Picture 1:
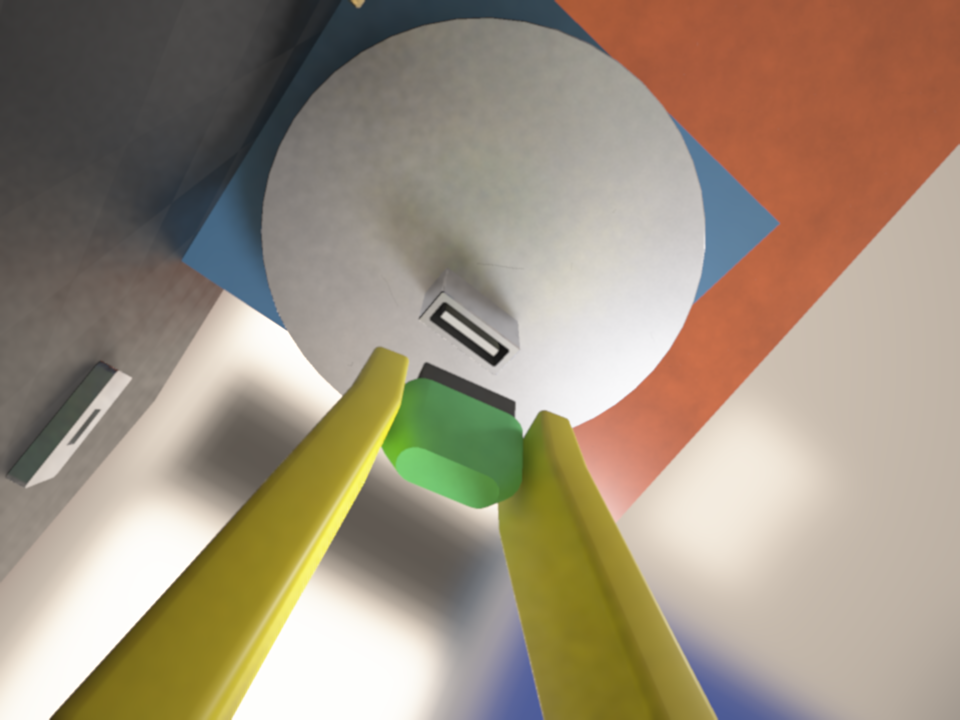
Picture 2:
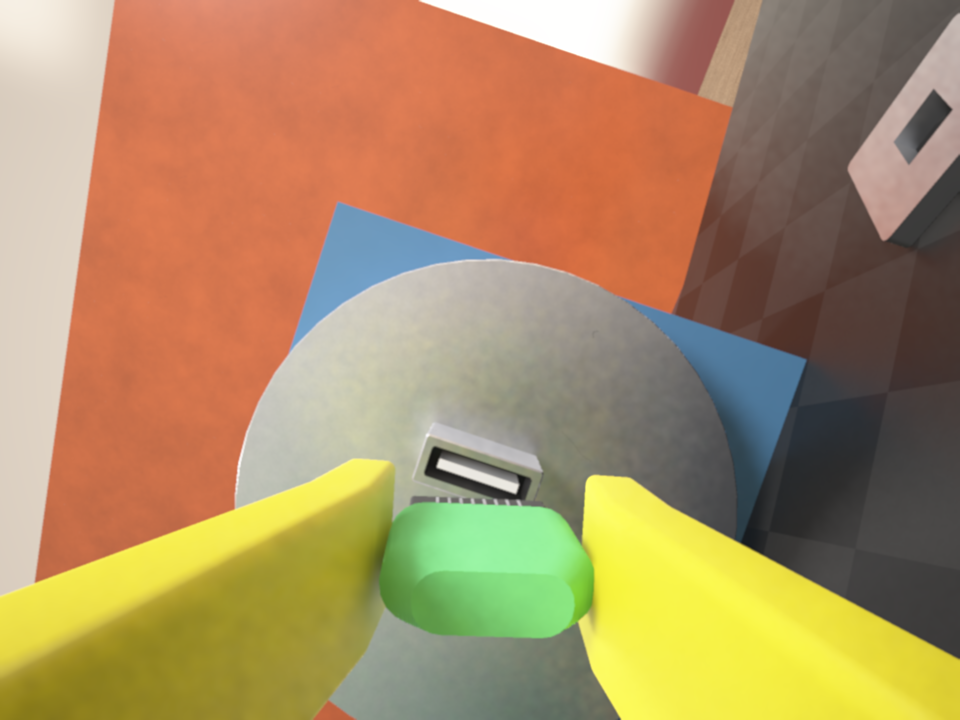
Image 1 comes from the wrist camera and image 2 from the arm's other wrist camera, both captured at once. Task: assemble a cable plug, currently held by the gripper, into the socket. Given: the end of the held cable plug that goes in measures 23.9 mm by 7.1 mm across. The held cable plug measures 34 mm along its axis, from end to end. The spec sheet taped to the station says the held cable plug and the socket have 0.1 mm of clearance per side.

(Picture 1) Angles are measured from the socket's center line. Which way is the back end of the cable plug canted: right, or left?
It's canted left.
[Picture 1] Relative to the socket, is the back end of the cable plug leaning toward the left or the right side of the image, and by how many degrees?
Toward the left side, 4 degrees
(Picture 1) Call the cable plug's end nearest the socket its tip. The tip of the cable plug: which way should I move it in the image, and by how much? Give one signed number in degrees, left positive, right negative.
4°
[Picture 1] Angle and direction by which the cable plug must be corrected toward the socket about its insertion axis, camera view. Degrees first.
15° clockwise
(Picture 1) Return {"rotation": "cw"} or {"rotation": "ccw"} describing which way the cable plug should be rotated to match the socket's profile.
{"rotation": "cw"}
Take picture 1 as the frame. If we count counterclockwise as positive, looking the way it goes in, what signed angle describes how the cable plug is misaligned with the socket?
15°
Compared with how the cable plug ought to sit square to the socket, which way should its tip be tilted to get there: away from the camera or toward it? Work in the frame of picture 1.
Toward it
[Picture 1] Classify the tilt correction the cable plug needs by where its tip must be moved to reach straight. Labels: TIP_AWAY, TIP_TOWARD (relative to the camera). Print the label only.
TIP_TOWARD
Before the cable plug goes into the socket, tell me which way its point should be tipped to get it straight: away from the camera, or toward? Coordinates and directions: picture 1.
Toward
